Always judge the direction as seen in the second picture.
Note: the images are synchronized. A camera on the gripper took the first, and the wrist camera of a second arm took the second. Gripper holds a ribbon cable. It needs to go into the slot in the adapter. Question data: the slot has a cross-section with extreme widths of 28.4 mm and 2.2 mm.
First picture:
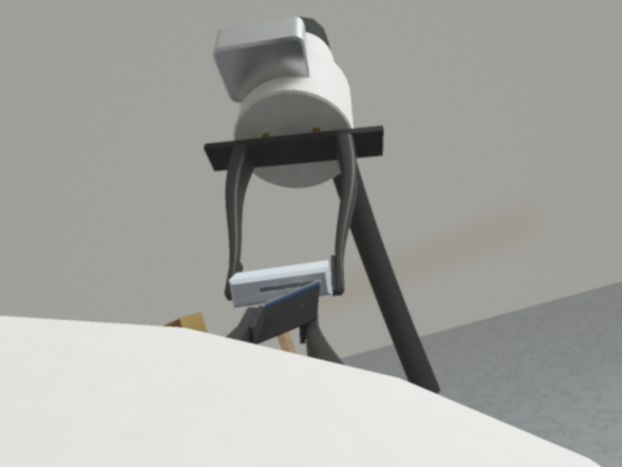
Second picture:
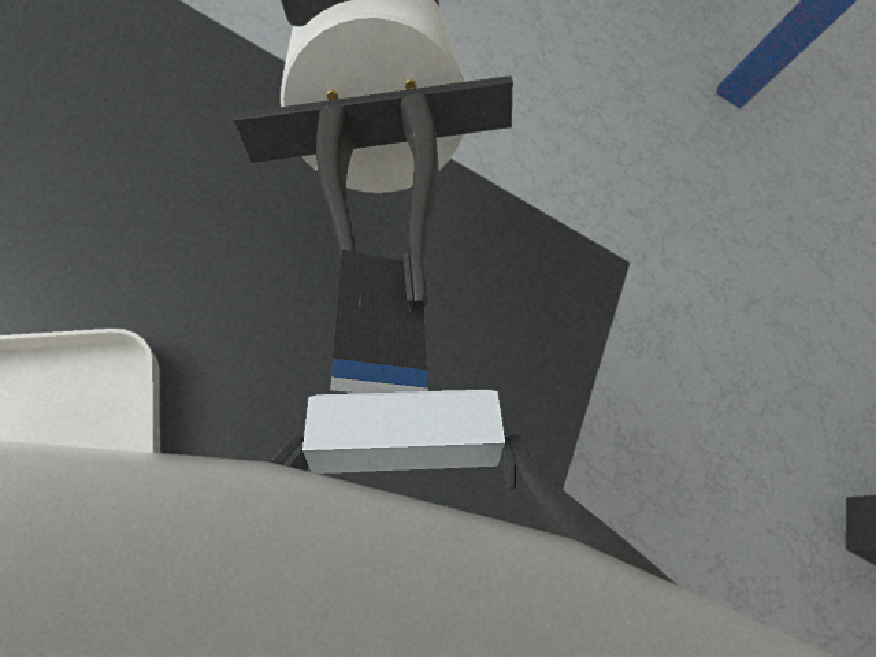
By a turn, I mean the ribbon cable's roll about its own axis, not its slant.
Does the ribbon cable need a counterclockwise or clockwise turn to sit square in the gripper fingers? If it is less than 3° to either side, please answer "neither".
Counterclockwise
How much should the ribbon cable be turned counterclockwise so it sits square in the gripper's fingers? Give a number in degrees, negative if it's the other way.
22.8
